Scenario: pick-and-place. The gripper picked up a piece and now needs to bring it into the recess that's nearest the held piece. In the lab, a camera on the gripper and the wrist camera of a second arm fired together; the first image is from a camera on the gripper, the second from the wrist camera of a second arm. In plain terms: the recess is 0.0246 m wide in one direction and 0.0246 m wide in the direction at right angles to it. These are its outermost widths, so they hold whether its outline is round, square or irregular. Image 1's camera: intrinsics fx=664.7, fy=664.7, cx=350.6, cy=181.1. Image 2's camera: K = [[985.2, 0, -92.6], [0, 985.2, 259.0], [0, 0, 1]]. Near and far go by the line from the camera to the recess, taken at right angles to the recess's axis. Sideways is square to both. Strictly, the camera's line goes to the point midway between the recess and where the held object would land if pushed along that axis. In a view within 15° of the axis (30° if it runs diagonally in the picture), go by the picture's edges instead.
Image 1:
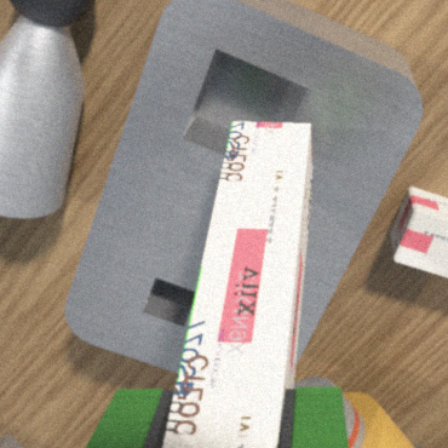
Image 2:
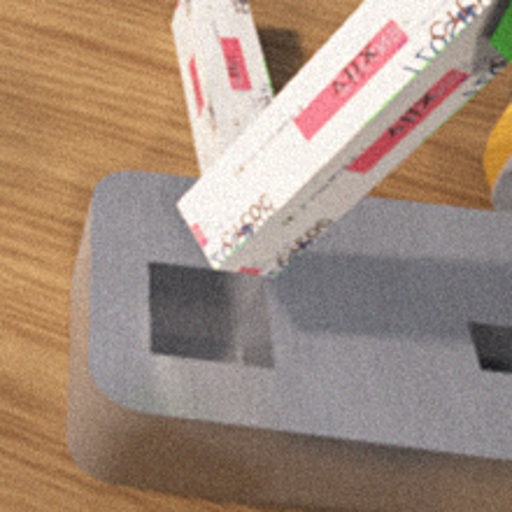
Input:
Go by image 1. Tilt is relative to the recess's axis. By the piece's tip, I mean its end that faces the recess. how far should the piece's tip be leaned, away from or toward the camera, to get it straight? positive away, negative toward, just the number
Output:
+25°

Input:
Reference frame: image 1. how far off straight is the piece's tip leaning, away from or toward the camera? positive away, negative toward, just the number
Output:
-25°

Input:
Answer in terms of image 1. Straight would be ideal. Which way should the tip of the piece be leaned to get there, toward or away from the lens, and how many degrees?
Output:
Away from the lens, 25°

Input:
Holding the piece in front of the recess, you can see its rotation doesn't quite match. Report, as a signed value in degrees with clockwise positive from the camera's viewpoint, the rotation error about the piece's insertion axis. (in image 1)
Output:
-24 degrees

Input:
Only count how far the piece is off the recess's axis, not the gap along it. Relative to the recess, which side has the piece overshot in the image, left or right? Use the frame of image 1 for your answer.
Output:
Right

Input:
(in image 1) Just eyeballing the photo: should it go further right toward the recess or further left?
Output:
It should go further left.

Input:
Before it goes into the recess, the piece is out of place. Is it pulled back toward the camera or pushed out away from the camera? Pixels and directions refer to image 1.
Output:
Pushed out
